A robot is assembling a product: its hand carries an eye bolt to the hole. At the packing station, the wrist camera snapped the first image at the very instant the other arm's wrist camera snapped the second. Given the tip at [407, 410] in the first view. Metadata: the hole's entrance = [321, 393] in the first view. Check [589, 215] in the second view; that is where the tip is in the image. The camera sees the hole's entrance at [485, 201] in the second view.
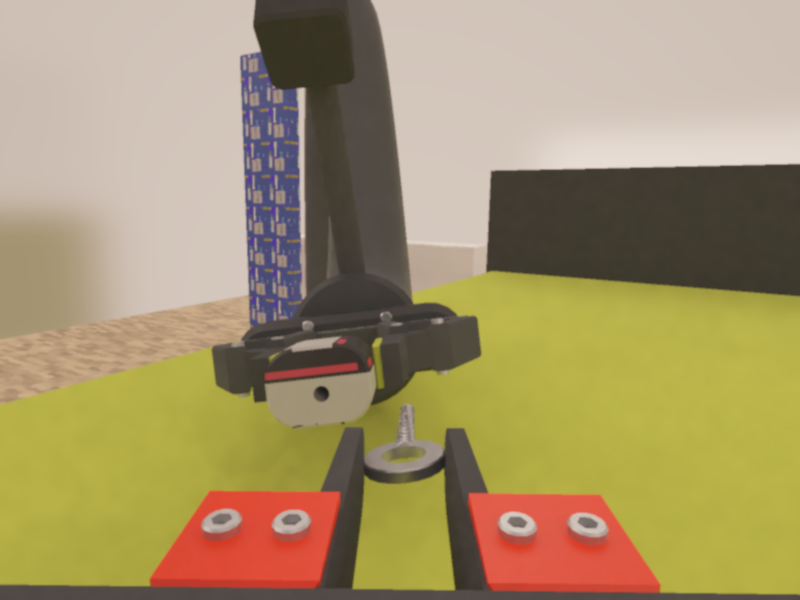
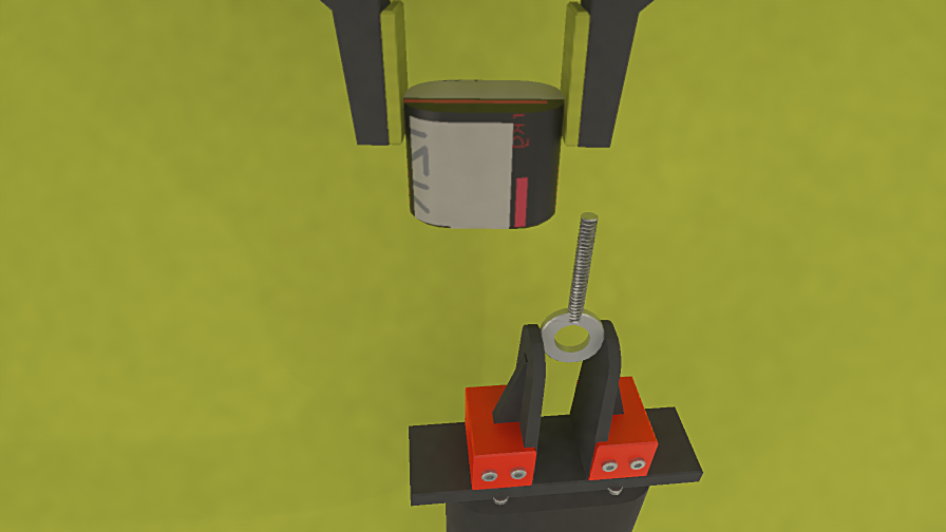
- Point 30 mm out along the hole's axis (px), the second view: [483, 318]
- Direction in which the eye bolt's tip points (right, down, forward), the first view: [0.03, -0.07, 1.00]
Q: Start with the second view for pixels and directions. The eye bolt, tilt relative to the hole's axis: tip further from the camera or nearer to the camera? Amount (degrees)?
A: 2° nearer
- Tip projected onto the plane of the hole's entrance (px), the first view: [407, 405]
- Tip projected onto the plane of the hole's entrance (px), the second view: [592, 191]
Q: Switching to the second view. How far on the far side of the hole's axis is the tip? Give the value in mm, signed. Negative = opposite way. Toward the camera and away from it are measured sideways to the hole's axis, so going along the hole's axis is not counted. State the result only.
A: 8.1
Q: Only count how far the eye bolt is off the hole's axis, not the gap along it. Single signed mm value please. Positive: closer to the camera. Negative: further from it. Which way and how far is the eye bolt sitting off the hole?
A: -8.1
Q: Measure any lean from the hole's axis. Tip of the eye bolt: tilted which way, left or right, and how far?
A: 2° to the right
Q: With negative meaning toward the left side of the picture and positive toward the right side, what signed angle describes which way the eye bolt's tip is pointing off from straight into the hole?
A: +2°
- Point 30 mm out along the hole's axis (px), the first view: [298, 422]
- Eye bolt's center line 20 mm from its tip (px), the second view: [578, 289]
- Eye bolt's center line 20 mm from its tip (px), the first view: [405, 436]
